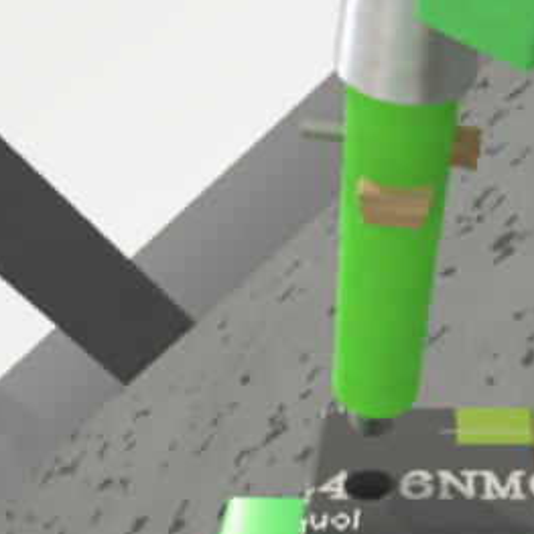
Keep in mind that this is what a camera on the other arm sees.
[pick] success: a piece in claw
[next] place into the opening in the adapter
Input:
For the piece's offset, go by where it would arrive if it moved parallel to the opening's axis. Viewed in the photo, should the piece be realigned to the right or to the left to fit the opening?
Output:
Left

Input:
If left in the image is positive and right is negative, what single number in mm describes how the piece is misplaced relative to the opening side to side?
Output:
-0.6 mm

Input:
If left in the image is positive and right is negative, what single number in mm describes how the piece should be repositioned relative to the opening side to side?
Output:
+0.6 mm

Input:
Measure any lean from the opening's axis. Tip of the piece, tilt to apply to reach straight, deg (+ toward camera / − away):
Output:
14.8°

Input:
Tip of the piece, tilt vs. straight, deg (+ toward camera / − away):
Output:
-14.8°

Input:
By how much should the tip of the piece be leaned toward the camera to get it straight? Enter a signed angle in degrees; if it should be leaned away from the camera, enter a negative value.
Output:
14.8°

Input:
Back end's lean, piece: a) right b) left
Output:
a

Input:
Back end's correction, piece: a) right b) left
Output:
b

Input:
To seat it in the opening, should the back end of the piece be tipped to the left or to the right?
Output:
left

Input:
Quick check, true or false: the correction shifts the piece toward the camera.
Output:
True

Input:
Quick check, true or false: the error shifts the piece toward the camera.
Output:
False

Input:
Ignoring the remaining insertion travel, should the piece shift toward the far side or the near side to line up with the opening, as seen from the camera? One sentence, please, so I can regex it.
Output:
It should shift toward the near side.
